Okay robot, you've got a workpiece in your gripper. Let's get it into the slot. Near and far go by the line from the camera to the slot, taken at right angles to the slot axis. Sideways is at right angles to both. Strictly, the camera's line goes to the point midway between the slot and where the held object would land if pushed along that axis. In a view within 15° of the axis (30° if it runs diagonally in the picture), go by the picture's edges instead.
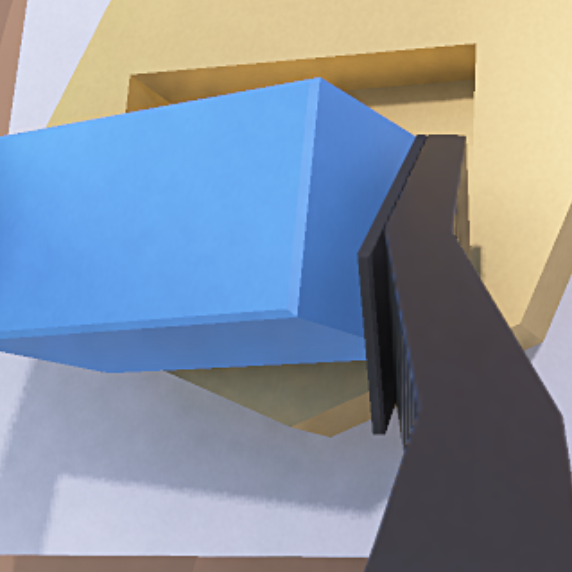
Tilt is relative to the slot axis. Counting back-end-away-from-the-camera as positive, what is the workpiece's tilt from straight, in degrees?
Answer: 11 degrees

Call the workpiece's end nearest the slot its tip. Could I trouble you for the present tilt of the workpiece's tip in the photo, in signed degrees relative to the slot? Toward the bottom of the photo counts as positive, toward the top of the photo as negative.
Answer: -7°

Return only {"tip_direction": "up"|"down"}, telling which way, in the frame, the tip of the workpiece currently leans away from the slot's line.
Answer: {"tip_direction": "up"}

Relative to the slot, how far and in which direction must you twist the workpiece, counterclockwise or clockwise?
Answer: Twist it 2° counterclockwise.

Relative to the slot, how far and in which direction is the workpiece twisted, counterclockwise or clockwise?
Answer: It's twisted 2° clockwise.

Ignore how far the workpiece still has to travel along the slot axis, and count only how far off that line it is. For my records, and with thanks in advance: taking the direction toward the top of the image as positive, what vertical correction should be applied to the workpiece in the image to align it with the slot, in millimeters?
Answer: +13.8 mm

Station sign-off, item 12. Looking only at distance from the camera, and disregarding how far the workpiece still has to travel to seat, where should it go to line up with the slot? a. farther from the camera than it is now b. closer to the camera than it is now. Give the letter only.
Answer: a

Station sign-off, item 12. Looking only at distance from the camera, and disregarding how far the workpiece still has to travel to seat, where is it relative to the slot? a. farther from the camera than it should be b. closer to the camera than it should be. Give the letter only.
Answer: b
